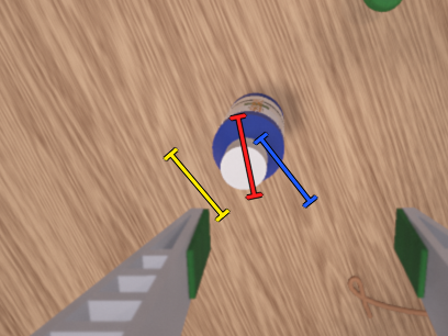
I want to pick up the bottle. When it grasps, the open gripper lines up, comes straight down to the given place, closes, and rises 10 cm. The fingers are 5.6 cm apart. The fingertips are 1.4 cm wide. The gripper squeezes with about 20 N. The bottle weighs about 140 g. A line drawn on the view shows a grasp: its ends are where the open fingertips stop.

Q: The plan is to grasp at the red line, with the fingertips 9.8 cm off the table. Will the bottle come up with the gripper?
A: Yes
